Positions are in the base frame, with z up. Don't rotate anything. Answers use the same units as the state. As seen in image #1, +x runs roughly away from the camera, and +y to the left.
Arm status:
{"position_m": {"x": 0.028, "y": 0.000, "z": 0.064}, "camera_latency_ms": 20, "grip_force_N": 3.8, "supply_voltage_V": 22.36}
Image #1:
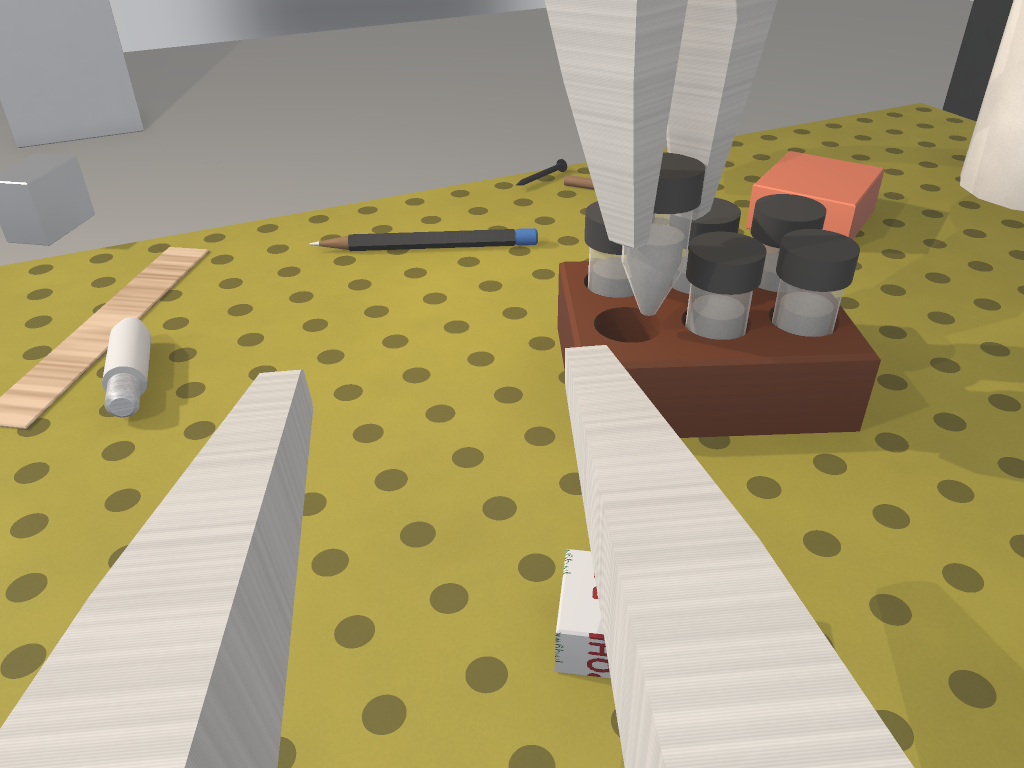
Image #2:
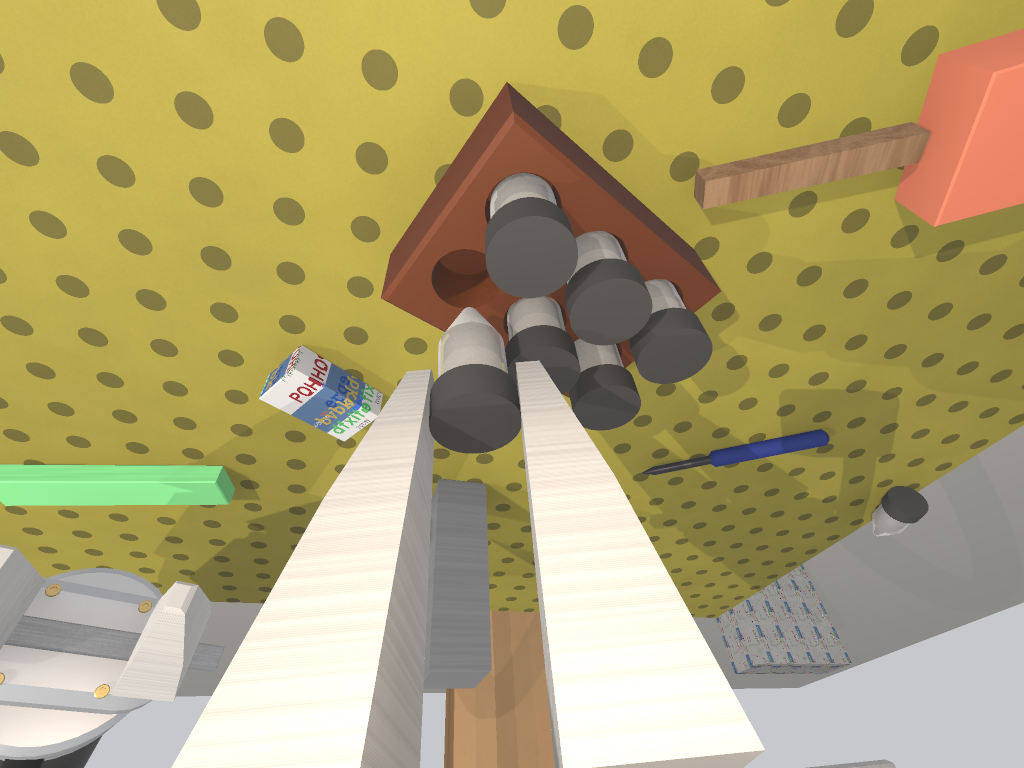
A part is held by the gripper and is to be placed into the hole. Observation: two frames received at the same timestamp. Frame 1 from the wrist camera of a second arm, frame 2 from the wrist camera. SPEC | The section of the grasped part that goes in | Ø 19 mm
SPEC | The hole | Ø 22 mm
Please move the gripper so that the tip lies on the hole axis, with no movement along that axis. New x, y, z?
{"x": 0.033, "y": 0.005, "z": 0.064}
